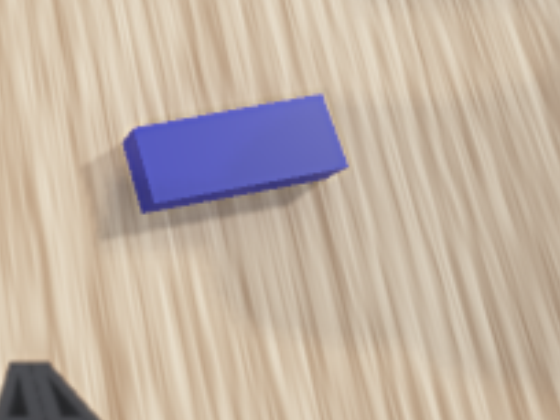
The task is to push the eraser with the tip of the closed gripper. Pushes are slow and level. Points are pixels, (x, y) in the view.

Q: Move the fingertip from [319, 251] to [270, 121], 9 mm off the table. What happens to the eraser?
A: It slides, and turns counterclockwise by about 35° (seen from above).
